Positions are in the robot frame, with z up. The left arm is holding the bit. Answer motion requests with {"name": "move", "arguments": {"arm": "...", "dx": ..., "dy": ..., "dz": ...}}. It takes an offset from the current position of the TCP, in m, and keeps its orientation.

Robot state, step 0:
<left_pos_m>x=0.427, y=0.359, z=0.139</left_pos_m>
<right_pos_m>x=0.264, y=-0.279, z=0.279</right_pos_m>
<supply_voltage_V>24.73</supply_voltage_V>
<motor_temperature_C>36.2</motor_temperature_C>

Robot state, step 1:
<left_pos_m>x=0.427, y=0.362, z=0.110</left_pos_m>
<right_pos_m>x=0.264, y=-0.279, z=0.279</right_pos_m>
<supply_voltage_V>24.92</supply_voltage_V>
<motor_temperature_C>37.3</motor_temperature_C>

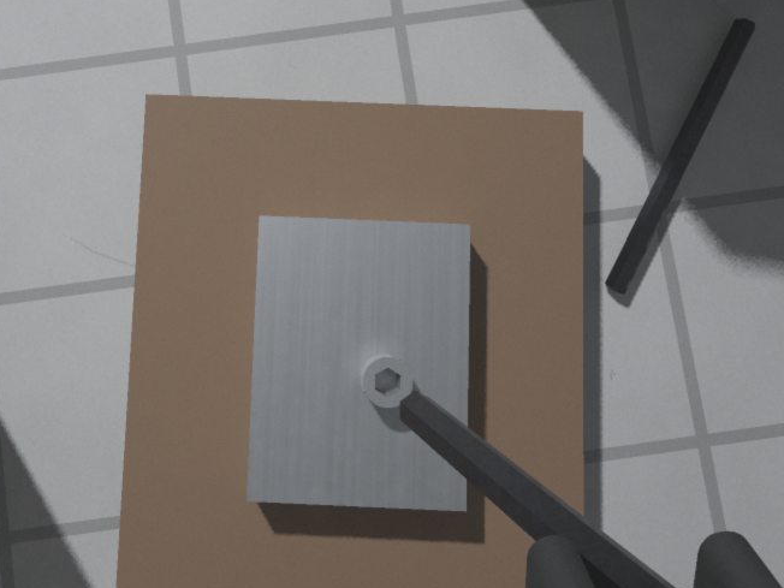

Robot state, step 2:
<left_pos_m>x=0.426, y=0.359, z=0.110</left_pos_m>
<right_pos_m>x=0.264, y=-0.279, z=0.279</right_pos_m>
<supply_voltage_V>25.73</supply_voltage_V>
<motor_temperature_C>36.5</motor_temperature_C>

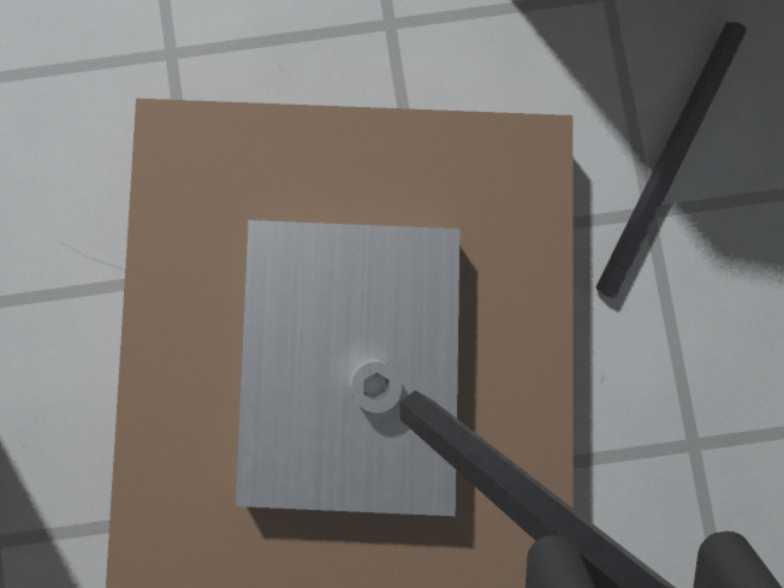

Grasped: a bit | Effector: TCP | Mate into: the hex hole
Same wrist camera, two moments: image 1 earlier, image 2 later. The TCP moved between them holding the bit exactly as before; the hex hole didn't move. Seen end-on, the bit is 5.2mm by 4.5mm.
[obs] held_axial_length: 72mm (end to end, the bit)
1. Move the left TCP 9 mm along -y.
{"name": "move", "arguments": {"arm": "left", "dx": 0.000, "dy": -0.009, "dz": 0.000}}
